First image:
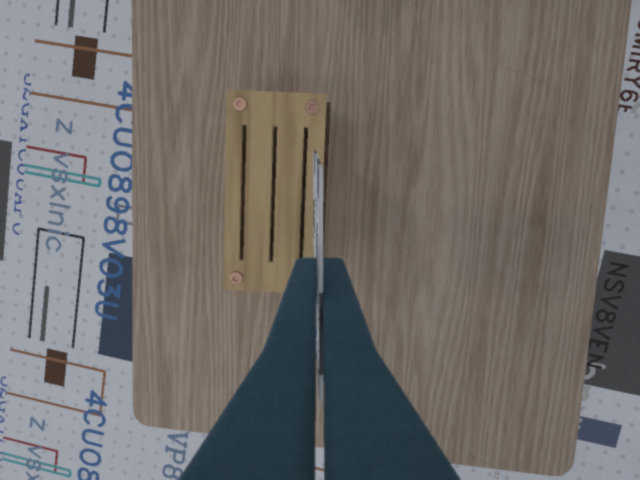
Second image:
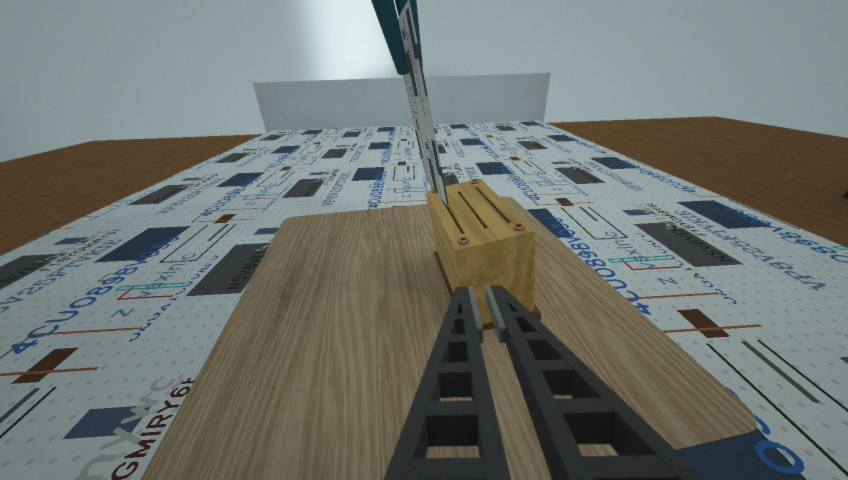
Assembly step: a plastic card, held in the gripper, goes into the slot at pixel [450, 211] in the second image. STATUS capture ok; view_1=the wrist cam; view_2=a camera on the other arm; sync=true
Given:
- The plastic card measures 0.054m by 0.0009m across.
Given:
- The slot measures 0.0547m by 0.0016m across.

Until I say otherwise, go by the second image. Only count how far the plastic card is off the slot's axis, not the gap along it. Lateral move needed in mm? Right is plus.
6.4 mm

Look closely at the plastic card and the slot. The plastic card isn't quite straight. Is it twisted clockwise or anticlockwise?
anticlockwise

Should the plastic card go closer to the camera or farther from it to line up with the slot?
Closer

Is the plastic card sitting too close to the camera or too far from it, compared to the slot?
Too far

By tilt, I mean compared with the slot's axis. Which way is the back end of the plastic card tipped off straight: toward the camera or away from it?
The back end is tipped away from the camera.

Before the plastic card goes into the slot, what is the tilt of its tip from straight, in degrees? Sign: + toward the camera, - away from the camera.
+3°

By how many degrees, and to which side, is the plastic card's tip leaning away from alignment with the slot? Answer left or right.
2 degrees, right

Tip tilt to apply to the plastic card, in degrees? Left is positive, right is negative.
+2°

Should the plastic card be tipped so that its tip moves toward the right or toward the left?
Its tip should move toward the left.
